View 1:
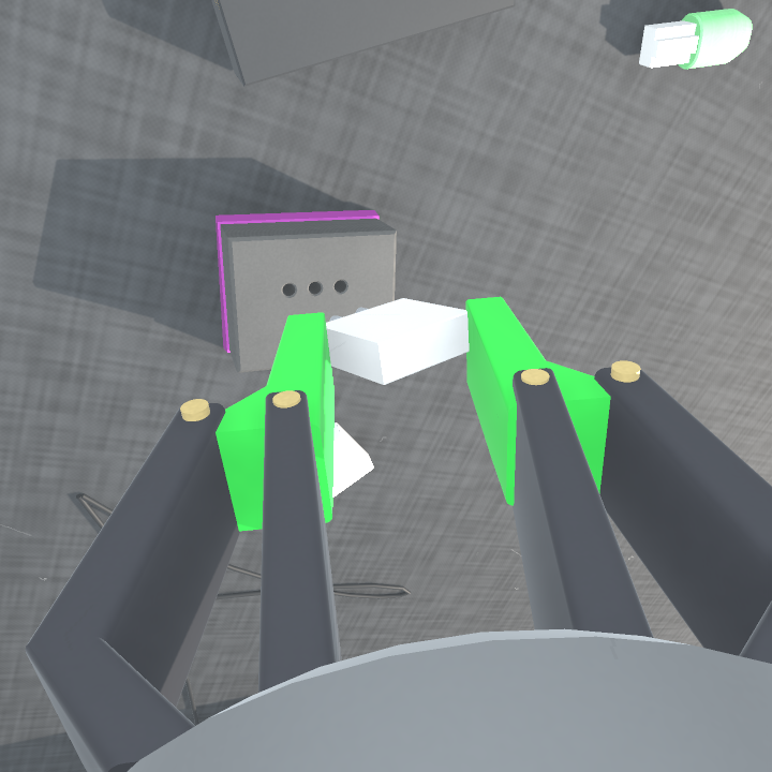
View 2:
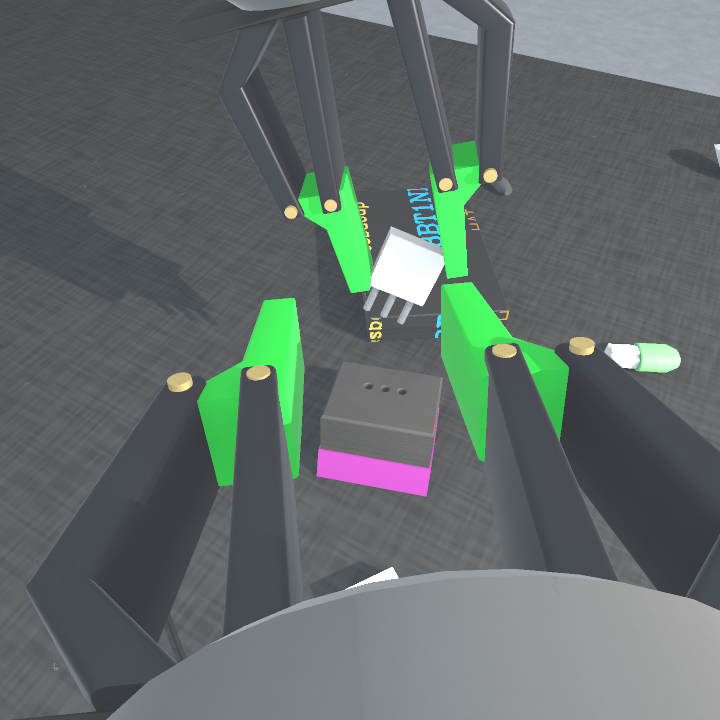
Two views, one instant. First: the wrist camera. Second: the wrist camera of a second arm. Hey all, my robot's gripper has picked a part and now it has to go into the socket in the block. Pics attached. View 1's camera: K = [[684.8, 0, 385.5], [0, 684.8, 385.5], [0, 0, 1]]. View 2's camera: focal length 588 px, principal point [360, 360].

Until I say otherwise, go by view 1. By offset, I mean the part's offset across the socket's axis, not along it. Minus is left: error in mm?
-3.9 mm
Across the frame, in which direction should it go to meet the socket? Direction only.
right
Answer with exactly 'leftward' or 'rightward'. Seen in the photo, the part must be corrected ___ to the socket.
rightward
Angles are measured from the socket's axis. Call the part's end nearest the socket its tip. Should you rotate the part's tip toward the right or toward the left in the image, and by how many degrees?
Toward the right, 18°
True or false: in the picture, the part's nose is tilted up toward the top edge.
False
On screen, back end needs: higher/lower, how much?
Lower, 7°
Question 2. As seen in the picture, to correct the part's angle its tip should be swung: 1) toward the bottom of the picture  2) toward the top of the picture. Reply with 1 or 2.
2
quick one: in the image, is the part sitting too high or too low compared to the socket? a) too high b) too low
a
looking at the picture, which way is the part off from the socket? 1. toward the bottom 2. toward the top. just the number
2
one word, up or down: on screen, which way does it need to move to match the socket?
down
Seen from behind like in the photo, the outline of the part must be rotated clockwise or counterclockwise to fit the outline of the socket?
clockwise
